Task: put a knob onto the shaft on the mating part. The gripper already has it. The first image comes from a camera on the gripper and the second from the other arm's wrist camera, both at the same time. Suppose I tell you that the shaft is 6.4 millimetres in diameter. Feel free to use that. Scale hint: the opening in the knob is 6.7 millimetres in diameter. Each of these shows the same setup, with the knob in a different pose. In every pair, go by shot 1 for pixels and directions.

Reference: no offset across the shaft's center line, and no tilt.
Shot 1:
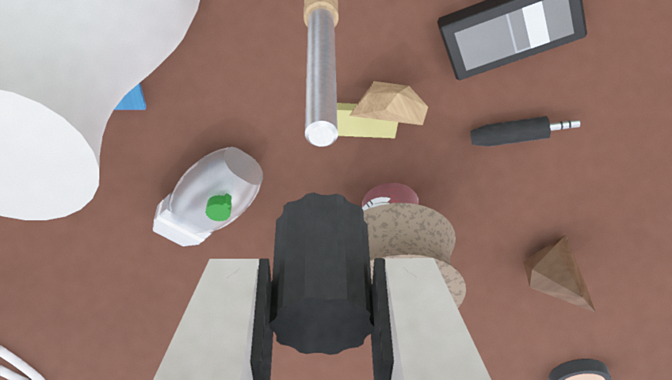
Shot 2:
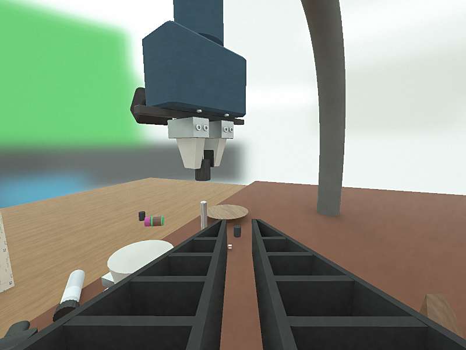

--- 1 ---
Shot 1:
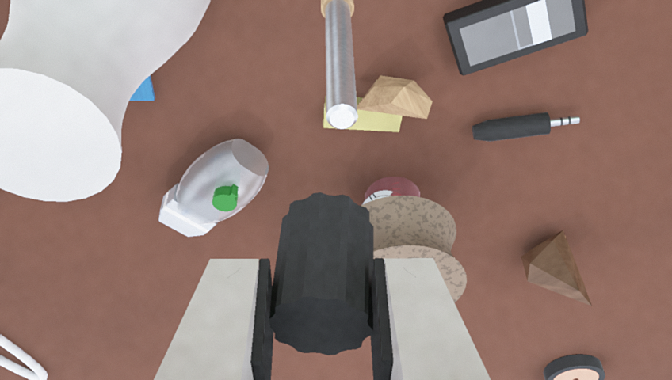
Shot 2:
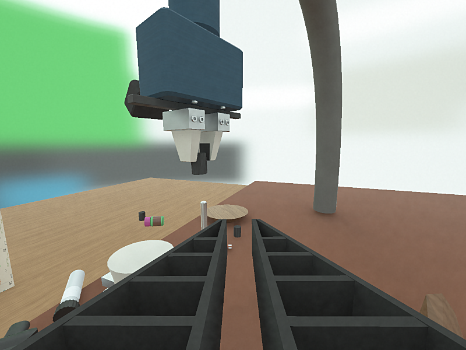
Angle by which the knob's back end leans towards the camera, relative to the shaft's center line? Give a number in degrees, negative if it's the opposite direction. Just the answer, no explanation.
0

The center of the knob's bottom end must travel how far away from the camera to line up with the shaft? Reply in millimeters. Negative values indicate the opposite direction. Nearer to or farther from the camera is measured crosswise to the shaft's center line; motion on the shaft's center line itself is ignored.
1.1

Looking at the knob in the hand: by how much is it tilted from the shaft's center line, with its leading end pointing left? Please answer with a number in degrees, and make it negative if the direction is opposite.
-4

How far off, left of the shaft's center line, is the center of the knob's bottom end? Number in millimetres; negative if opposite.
3.1

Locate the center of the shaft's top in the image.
[342, 119]

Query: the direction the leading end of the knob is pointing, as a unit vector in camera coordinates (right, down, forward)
[0.06, -0.71, 0.71]

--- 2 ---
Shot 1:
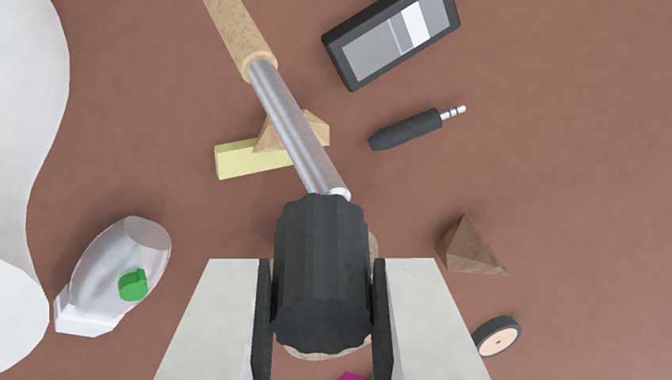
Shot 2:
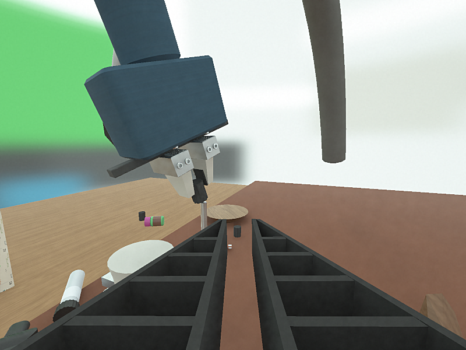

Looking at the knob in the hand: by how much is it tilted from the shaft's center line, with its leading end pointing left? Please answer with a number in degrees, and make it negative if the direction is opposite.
-20

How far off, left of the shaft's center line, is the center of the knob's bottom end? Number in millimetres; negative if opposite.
3.6

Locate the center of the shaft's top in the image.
[335, 204]

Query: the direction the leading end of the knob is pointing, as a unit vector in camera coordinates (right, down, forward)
[-0.01, -0.71, 0.70]
